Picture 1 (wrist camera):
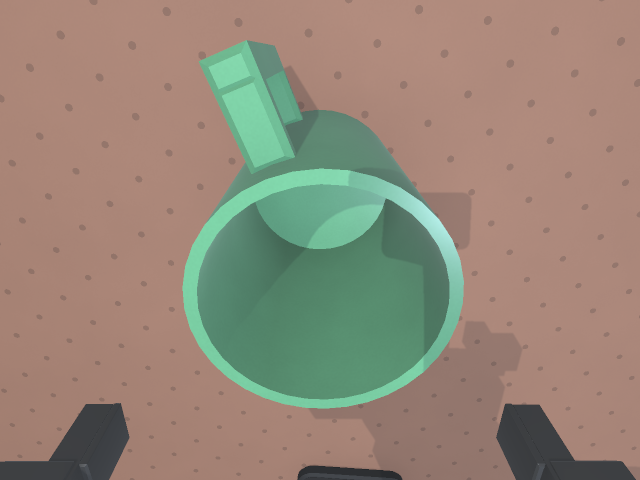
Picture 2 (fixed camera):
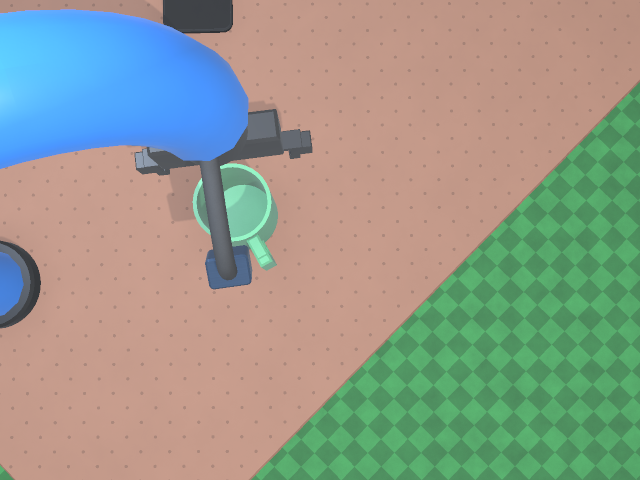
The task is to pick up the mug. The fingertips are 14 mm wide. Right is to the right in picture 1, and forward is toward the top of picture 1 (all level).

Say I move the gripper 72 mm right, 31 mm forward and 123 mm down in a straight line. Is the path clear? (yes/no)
no
